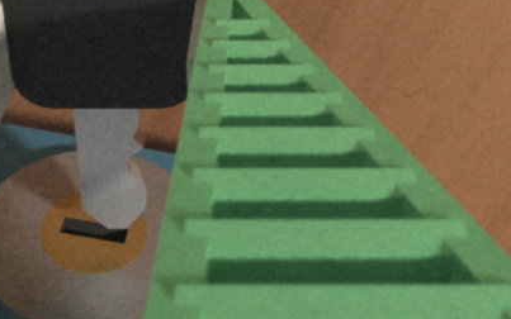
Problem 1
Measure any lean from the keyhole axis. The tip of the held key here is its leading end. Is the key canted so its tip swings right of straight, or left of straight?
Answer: Right

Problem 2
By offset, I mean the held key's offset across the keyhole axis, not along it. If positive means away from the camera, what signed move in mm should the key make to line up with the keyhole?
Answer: +2.7 mm

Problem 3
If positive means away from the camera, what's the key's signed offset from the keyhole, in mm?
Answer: -2.7 mm

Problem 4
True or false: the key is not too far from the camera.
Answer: True

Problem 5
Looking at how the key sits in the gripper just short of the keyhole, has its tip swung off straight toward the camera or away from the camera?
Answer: Its tip has swung 6° toward the camera.

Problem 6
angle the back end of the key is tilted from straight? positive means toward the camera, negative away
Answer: -6°

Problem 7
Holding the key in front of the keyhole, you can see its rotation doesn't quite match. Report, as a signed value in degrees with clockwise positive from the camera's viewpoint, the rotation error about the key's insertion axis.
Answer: -3 degrees

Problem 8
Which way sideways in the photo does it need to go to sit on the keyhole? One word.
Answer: left

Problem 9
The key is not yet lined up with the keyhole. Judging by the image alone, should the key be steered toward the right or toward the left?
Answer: Toward the left

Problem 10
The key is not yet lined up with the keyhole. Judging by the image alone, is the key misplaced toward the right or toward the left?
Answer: Toward the right
